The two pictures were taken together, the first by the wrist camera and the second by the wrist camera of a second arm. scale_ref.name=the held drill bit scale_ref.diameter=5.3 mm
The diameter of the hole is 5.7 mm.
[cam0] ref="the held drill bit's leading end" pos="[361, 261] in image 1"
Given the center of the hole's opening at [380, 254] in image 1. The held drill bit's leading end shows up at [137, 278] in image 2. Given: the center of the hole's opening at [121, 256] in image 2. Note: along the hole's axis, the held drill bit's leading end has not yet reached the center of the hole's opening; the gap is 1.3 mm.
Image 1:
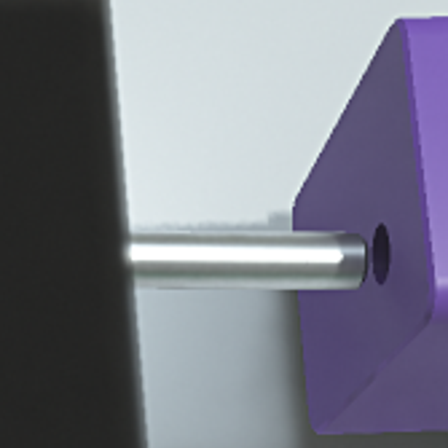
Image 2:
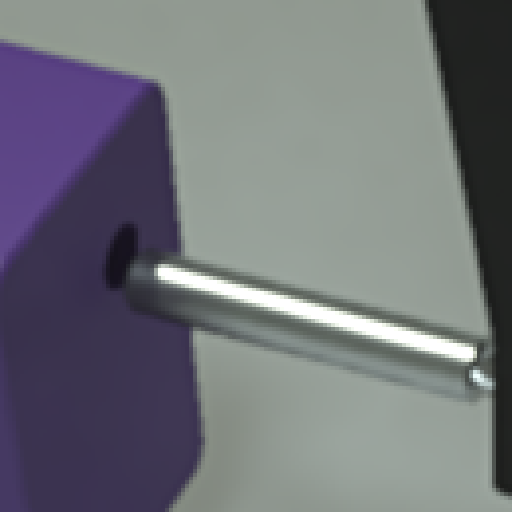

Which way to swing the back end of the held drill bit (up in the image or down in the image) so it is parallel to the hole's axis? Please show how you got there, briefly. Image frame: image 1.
Leading end at [361, 261]
20 mm back along its center line: [150, 260]
If it were straight, that would be at [149, 268]
The difference has a component of 8.6 px up in the image
At about 10.82 px/mm, that's 8.6 / 10.82 = 0.8 mm
Its back end leans asin(0.8 / 20) = 2° that way, so its leading end points down in the image
Answer: down

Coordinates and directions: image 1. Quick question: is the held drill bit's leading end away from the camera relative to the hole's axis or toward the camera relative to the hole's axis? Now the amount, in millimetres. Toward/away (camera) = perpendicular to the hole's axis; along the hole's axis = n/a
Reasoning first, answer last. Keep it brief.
Image 1: leading end at [361, 261], hole at [380, 254]
Image 2: leading end at [137, 278], hole at [121, 256]
Let g be the gap along the axis, d the offset away from image 1's camera, and s the offset downward in image 1
s ≈ 0.6 mm
In image 1 it looks 1.7 mm out along the axis: 0.96 g + 0.29 d = 1.7
In image 2 it looks 1.4 mm across the axis (down is positive): 0.91 d - 0.42 s = 1.4
Solving: g = 1.2 mm, d = 1.8 mm
Answer: 1.8 mm away

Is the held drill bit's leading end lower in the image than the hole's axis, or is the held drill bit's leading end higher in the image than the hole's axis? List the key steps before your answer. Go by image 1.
Leading end at [361, 261], hole at [380, 254]
Gap along the axis ≈ 1.3 mm
Pushed straight in, it lands at [375, 261]
Its miss has a component of 6.7 px down in the image
Scale that way ≈ 10.86 px/mm
Offset = 6.7 / 10.86 = 0.6 mm
Answer: lower
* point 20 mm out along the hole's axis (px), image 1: [165, 261]
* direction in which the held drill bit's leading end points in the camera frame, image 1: [1.00, 0.00, 0.05]
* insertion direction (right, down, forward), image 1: [1.00, -0.03, 0.01]
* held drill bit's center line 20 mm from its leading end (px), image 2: [359, 338]
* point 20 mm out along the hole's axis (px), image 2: [347, 319]
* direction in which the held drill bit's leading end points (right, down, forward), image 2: [-0.91, -0.24, 0.35]
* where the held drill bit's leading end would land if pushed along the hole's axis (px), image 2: [123, 275]

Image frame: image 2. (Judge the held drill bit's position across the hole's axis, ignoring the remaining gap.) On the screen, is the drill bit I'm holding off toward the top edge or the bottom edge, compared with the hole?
bottom

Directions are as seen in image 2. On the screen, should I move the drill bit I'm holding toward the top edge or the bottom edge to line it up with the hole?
top
